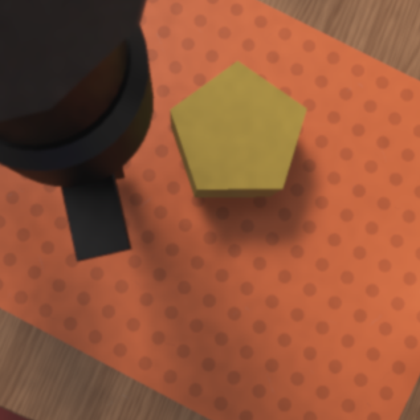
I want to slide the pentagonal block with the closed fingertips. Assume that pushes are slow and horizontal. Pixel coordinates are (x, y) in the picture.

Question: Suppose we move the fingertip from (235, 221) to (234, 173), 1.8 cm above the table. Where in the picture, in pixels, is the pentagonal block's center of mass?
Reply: (234, 139)

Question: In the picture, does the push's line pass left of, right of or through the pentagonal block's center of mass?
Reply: Through it

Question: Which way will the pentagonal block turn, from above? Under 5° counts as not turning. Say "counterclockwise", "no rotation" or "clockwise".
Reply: no rotation
